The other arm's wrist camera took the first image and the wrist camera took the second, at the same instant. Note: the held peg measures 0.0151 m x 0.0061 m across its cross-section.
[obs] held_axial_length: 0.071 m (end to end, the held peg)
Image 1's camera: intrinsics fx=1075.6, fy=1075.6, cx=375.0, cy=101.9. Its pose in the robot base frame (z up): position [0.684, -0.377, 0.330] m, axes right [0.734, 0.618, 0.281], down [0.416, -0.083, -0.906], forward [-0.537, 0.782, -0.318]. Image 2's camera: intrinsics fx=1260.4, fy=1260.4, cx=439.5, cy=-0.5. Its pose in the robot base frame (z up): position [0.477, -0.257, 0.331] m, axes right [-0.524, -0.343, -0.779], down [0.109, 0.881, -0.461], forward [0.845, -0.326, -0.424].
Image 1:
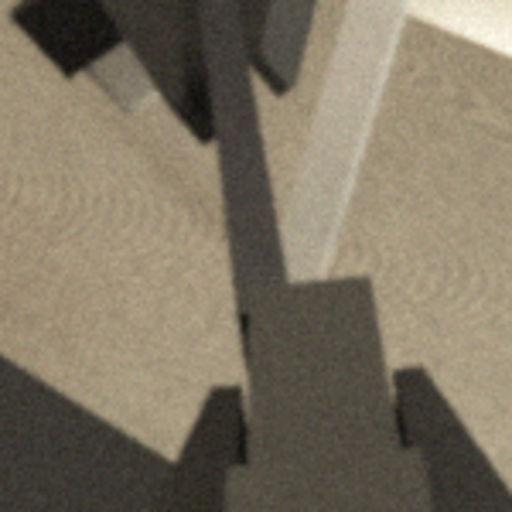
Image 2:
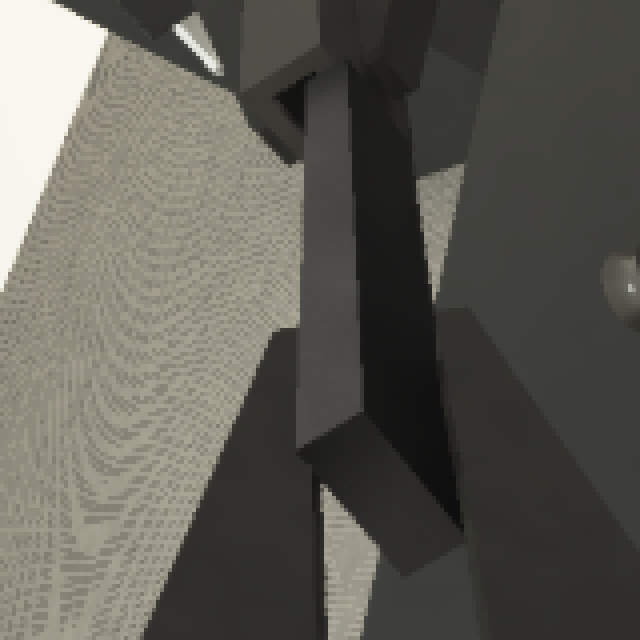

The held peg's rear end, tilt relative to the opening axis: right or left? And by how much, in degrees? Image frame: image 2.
left, 0.9°
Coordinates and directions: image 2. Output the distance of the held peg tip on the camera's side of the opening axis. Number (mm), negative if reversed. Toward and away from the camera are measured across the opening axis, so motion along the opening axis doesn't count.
3
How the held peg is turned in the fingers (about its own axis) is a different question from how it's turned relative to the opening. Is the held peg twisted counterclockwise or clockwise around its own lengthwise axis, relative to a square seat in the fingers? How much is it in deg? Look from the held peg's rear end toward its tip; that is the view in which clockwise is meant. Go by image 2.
counterclockwise, 28.4°
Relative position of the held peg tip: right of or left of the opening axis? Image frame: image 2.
right
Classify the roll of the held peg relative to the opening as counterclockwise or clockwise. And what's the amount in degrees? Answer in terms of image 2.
clockwise, 1.8°
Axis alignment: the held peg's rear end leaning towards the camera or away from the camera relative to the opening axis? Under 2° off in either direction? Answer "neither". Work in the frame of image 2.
towards
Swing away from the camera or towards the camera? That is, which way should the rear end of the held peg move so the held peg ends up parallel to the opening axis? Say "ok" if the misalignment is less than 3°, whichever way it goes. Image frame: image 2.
away
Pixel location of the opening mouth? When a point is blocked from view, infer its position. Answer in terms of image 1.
[316, 364]
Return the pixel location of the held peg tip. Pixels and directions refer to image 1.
[272, 357]
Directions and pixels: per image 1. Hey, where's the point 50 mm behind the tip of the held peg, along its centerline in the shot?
[234, 110]
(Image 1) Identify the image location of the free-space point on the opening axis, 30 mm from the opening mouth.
[305, 224]
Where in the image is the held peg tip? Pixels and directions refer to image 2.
[359, 113]
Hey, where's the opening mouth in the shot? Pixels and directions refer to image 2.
[328, 124]
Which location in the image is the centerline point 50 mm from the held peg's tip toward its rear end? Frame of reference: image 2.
[373, 336]
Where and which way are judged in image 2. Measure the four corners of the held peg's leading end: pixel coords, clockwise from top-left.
[306, 81], [346, 56], [410, 144], [371, 168]
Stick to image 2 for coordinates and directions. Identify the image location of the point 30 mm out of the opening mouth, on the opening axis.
[337, 281]
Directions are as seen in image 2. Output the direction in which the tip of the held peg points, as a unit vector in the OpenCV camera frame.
[-0.09, -0.33, 0.94]
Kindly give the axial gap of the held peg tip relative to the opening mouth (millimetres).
2 mm
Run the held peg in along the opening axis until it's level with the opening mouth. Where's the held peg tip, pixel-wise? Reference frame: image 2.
[358, 106]
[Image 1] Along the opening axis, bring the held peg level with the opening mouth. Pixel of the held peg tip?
[272, 367]
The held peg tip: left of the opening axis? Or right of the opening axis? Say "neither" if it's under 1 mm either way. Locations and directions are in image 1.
left
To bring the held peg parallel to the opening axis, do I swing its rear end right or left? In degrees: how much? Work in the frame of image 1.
right, 5.1°
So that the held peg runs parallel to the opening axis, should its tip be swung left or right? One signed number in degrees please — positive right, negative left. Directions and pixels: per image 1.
-5.1
